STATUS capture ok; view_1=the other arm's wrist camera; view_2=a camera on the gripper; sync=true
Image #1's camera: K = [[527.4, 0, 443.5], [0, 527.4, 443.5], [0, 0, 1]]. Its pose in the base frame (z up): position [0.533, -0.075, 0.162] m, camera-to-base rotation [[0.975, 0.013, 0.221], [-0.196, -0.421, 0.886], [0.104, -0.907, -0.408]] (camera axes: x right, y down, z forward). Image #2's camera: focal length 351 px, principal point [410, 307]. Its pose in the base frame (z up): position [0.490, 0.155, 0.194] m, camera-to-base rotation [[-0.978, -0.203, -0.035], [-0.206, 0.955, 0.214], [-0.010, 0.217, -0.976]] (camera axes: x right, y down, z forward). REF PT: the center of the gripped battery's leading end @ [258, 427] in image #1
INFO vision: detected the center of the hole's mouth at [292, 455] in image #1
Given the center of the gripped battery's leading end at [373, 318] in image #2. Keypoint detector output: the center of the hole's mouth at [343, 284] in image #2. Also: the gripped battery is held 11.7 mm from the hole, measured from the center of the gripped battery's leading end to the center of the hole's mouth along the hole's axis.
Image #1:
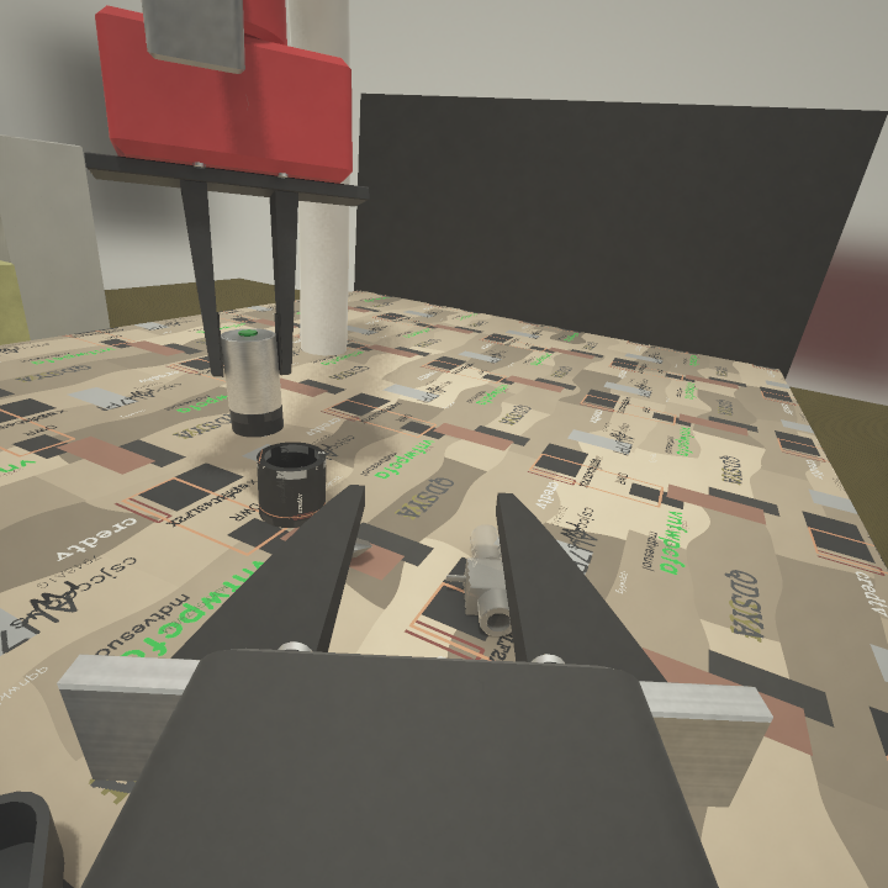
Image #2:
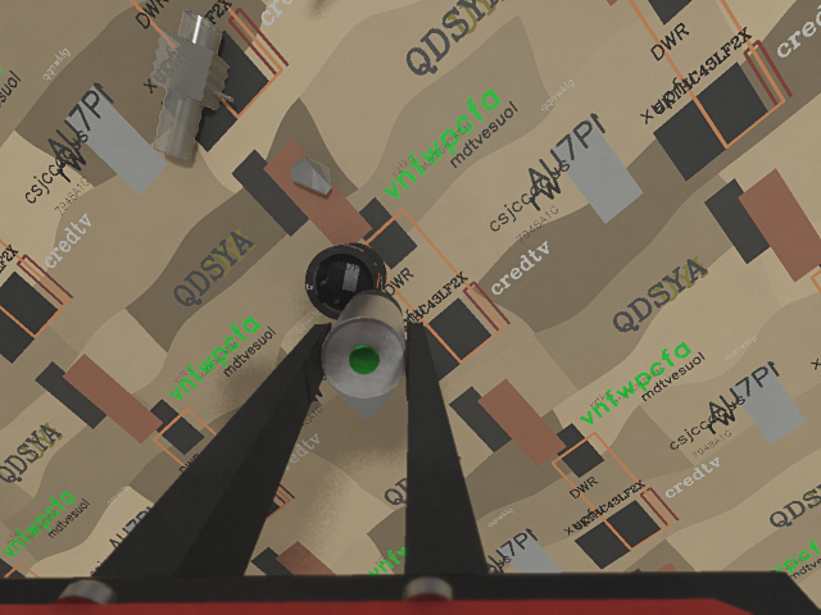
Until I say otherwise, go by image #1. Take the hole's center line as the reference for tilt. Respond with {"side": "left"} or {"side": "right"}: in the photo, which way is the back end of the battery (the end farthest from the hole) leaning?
{"side": "left"}
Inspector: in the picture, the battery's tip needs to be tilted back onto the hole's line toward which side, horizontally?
Left
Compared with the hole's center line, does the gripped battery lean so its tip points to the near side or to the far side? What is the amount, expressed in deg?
Far side, 1°
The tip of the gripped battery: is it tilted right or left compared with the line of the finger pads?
Right
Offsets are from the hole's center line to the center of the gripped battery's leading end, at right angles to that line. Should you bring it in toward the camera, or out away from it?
In toward the camera
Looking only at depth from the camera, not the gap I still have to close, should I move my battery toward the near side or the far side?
Toward the near side.
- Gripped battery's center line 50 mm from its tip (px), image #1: [248, 334]
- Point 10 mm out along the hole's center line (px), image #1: [291, 438]
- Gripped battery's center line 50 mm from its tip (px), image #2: [364, 359]
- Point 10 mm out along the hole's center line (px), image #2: [338, 287]
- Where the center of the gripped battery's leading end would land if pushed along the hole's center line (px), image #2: [376, 312]
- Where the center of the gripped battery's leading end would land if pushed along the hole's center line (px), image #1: [259, 447]
